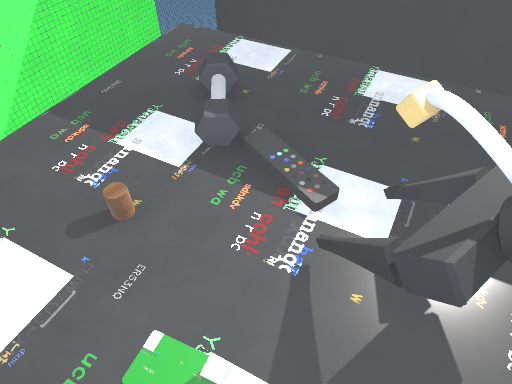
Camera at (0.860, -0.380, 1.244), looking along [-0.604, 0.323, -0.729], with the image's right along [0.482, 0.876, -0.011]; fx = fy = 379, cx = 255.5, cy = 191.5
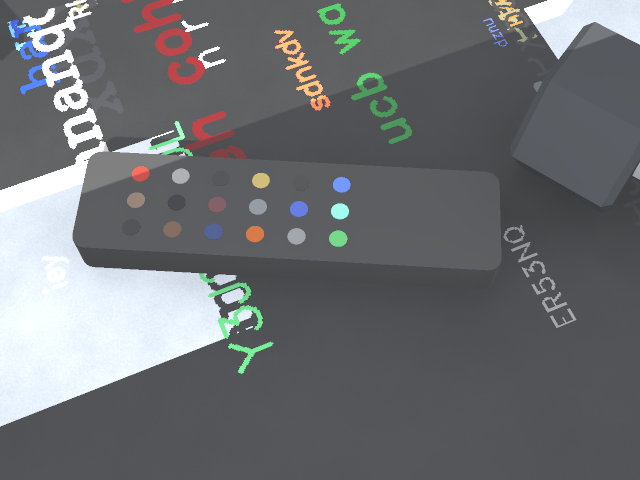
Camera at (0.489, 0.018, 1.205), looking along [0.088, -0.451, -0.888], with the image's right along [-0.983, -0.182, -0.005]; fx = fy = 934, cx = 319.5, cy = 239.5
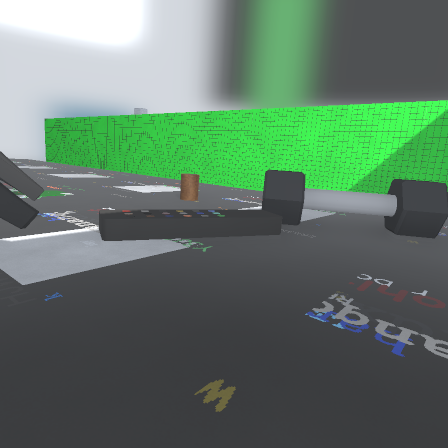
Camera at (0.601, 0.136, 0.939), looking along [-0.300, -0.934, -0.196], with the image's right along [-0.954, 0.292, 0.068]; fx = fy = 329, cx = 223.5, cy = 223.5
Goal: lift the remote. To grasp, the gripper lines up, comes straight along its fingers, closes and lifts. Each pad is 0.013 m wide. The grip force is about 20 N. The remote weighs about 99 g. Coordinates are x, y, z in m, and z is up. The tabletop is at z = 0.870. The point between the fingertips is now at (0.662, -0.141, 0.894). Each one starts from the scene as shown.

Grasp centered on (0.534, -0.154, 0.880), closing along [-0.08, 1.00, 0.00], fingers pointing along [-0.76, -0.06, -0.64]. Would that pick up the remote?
Yes.

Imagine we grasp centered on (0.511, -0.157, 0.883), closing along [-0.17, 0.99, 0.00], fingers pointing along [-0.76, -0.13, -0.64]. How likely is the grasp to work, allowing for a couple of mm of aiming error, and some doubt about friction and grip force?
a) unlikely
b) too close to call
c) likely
c

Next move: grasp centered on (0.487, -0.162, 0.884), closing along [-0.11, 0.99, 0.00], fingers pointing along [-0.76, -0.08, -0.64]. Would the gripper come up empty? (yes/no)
no

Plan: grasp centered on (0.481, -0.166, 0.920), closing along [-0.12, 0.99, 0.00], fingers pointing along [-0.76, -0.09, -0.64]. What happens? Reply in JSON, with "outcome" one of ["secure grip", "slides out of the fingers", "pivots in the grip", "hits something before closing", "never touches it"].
{"outcome": "never touches it"}

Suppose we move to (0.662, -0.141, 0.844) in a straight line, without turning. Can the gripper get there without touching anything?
No.

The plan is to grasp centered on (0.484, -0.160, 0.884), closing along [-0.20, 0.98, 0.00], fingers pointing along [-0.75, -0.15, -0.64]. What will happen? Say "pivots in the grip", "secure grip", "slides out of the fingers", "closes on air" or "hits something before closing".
secure grip

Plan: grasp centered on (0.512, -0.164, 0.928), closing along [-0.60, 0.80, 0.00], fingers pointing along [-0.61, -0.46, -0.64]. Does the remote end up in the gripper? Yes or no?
No

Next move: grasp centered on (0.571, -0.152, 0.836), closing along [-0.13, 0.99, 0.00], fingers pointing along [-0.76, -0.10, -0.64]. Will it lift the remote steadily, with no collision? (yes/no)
no

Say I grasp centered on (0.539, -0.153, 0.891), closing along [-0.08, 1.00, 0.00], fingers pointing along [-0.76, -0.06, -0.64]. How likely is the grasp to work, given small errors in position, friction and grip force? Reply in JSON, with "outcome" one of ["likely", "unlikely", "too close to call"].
{"outcome": "too close to call"}

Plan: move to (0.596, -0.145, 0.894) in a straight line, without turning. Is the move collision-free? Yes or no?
Yes

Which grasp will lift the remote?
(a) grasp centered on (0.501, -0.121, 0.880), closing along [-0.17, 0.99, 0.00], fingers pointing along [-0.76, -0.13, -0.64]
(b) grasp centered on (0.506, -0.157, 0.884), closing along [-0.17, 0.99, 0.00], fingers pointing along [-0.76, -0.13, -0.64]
(b)

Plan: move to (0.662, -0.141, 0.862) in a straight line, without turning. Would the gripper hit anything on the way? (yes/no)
yes
